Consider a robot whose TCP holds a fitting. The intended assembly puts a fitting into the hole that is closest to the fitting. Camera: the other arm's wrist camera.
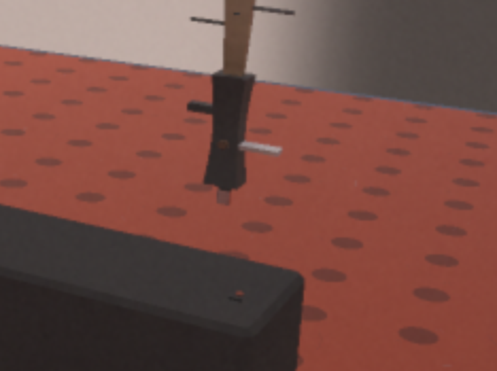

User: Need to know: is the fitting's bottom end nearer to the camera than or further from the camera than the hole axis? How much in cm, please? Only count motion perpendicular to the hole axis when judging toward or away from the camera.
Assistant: 0.39 cm nearer

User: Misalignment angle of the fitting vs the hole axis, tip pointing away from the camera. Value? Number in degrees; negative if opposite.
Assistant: 0

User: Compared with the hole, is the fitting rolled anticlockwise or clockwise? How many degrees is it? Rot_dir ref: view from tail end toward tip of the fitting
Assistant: Hard to tell from this view: probably between 49 degrees clockwise and 19 degrees anticlockwise. I'd look again from closer, or from another side.

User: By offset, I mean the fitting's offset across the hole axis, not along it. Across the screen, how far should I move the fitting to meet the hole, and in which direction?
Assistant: 4.8 mm to the right

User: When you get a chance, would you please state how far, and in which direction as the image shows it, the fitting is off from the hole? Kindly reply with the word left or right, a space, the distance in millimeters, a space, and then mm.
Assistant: left 4.8 mm
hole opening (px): (234, 299)
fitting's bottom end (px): (222, 204)
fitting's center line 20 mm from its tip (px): (229, 126)
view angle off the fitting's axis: 72 degrees
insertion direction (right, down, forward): [-0.06, 0.98, 0.19]
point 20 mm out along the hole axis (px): (240, 224)
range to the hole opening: 29.8 cm
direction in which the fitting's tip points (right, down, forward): [-0.07, 0.98, 0.19]
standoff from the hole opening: 2.64 cm
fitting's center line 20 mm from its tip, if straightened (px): (229, 126)
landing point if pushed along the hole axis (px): (215, 303)
